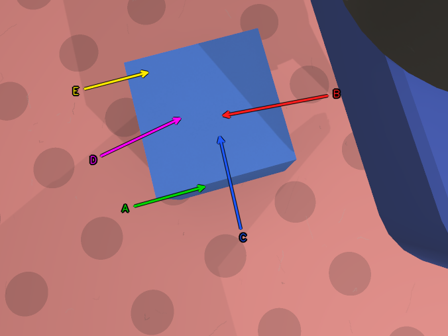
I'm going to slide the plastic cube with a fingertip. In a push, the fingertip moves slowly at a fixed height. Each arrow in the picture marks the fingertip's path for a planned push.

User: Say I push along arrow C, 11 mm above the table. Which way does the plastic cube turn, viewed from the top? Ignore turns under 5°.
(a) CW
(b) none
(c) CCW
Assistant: b
